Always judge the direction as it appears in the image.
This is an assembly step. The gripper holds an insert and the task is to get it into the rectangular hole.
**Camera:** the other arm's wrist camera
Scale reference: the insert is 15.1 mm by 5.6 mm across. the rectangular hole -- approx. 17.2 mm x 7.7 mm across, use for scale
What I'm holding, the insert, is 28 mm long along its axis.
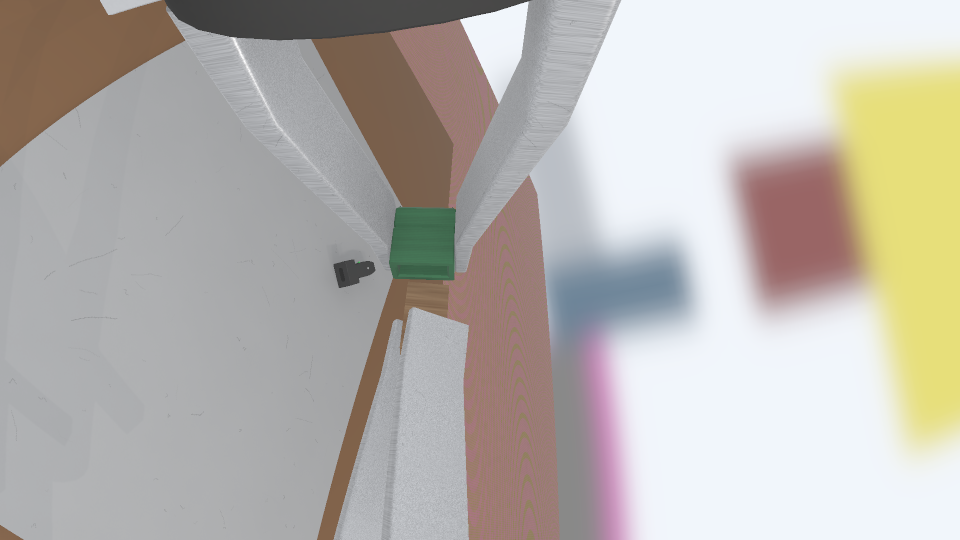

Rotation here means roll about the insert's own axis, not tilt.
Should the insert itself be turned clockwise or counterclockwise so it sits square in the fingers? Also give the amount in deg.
24° clockwise

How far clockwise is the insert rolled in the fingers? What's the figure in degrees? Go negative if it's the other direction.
-24
